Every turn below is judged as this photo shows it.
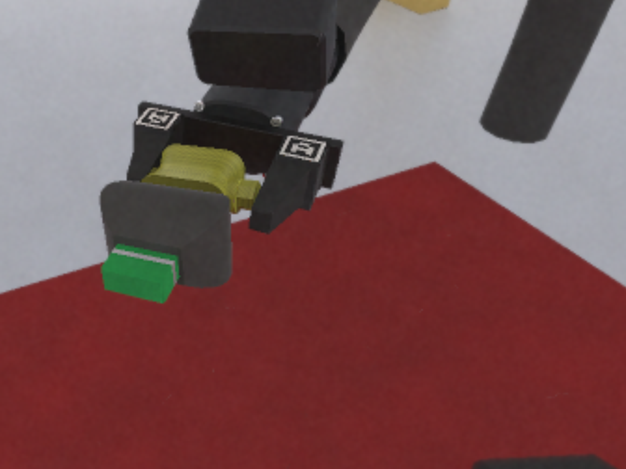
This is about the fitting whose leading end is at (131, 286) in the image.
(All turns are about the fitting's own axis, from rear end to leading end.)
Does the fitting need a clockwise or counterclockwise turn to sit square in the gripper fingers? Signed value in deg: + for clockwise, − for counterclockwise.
+7
